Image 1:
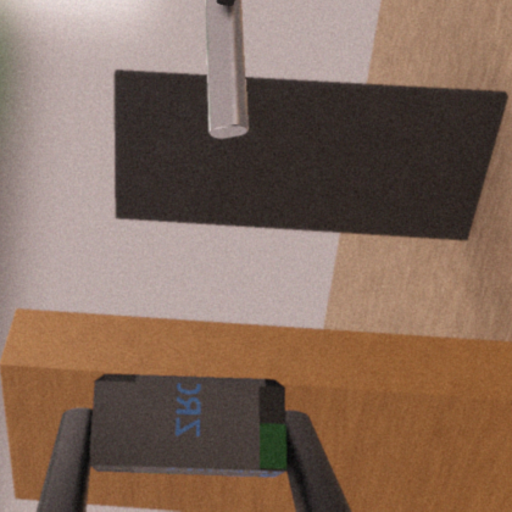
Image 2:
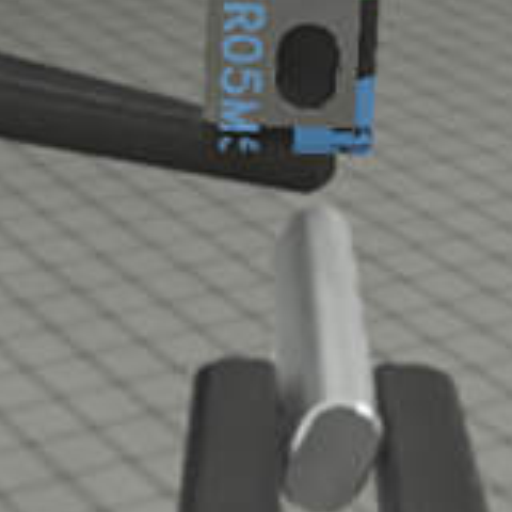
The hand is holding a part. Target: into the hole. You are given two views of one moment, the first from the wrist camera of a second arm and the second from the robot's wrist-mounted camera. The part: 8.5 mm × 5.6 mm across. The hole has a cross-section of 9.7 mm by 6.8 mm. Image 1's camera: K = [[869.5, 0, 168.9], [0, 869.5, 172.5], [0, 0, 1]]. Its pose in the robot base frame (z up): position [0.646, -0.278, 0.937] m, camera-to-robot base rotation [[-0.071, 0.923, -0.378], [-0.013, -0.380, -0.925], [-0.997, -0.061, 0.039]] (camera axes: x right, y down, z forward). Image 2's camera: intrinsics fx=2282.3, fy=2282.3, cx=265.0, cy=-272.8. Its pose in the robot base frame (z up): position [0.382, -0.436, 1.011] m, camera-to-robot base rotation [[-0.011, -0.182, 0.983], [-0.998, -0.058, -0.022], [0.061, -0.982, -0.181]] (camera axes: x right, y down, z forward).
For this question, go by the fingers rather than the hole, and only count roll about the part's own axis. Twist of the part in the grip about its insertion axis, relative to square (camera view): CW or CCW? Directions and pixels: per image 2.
CW

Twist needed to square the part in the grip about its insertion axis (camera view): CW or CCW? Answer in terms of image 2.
CCW

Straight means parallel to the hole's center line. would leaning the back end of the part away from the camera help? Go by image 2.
yes

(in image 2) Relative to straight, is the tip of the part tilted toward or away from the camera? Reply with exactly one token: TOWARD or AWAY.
AWAY

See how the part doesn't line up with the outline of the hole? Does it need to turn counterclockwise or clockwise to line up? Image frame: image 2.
counterclockwise

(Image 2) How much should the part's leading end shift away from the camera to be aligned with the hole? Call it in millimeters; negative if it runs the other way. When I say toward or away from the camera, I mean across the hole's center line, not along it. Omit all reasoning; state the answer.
-0.2

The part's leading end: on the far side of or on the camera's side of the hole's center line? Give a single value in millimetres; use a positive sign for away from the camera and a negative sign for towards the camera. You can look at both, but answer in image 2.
0.2
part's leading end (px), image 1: (228, 132)
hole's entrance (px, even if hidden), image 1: (224, 385)
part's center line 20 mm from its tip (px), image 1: (225, 50)
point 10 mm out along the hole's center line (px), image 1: (225, 333)
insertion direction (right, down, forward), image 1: [-0.03, 0.92, -0.38]
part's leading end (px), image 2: (309, 250)
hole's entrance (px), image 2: (307, 68)
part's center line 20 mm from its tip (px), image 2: (318, 335)
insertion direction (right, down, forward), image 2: [-0.01, -0.14, 0.99]
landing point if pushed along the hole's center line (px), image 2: (293, 71)
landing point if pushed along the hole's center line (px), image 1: (227, 384)
